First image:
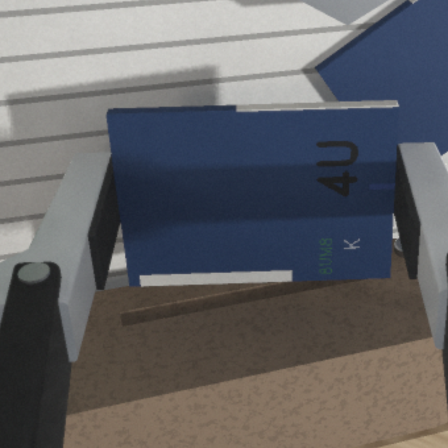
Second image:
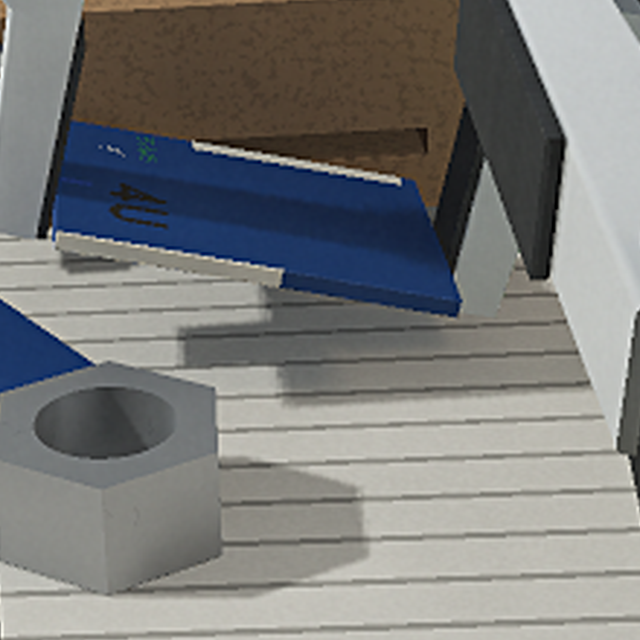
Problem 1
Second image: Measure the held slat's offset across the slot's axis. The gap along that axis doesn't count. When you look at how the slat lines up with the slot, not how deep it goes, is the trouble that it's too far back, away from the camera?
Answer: No

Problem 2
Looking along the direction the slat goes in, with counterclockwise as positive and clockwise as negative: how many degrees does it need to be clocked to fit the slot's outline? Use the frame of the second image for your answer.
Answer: 14°

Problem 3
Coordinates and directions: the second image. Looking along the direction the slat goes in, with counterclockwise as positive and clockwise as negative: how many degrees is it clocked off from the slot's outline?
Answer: -14°

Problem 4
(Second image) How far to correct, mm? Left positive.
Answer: -1 mm

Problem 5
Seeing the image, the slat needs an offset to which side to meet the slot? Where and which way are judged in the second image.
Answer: The right

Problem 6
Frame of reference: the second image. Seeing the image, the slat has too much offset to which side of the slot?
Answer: The left
